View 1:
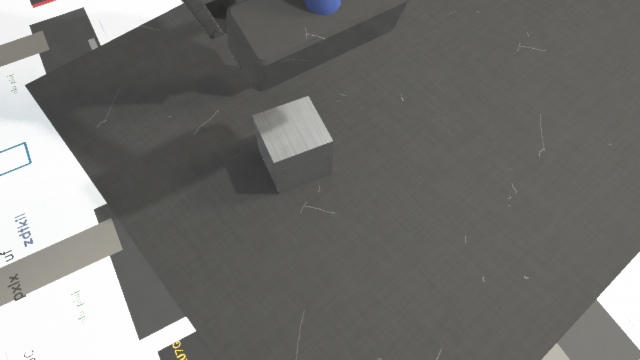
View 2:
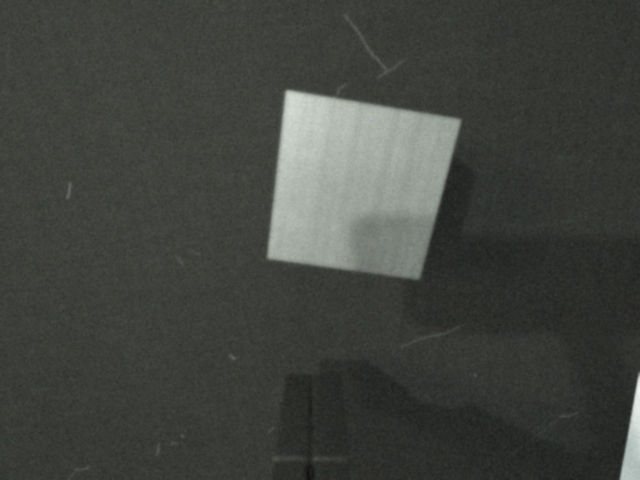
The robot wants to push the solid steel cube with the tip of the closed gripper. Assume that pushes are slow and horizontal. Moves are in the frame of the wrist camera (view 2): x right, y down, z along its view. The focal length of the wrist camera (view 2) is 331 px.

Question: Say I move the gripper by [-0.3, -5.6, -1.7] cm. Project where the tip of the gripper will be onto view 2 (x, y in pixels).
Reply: [300, 217]

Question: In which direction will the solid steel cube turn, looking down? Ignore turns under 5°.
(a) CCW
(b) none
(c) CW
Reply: c

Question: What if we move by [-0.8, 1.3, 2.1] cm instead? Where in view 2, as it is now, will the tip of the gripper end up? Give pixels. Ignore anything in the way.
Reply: [293, 409]

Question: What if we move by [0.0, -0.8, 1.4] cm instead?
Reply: [313, 361]

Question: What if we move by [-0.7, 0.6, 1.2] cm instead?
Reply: [293, 402]

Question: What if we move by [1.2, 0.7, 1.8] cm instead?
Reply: [347, 397]

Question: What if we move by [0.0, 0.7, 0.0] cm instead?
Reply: [312, 424]
